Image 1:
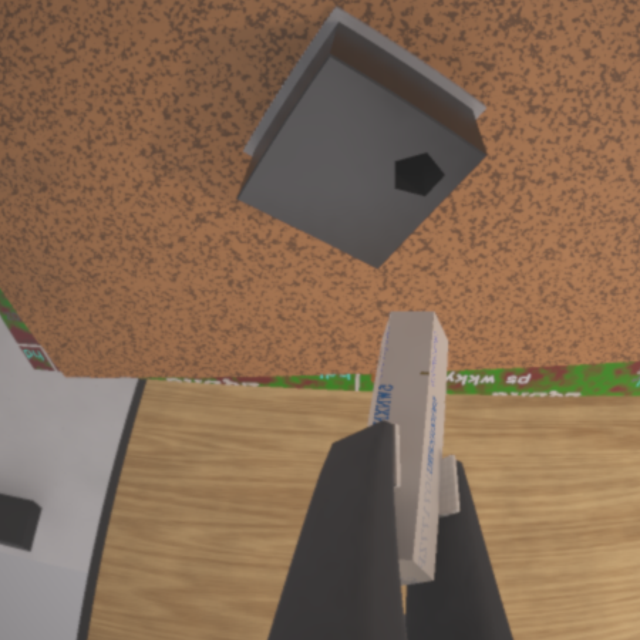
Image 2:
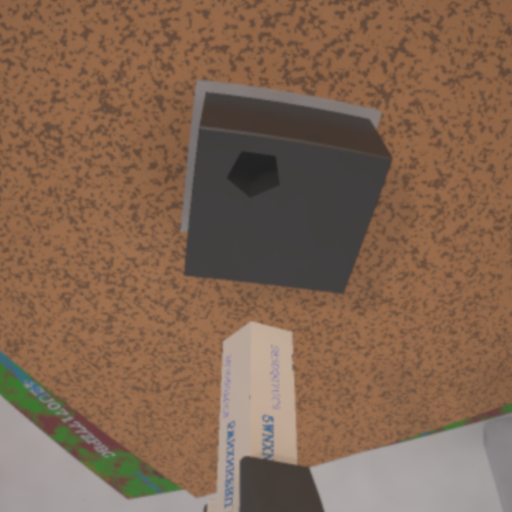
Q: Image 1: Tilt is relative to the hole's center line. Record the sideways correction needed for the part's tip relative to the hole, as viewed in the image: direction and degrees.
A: Left, 6.5°
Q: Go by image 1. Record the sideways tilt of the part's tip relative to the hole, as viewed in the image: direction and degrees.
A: Right, 6.5°
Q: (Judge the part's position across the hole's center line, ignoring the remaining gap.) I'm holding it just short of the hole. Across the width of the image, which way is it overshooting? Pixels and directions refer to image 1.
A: To the left.
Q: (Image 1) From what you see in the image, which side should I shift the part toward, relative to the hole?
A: The right
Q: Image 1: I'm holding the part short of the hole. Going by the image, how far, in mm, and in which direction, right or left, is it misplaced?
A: 5.1 mm, left
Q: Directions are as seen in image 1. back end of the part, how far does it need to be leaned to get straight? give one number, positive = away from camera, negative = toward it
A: +5.9°
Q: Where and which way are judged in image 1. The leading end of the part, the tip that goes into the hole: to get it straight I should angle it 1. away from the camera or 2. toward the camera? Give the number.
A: 2
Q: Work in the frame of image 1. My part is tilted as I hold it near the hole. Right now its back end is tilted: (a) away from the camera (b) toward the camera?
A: b
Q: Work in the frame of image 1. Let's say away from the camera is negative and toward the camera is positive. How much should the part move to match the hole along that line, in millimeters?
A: -4.2 mm
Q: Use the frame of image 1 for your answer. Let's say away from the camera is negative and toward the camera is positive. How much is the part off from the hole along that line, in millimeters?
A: +4.2 mm
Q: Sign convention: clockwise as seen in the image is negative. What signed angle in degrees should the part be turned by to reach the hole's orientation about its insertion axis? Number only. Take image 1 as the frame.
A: 13.0
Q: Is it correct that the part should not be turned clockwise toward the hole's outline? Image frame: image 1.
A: Yes
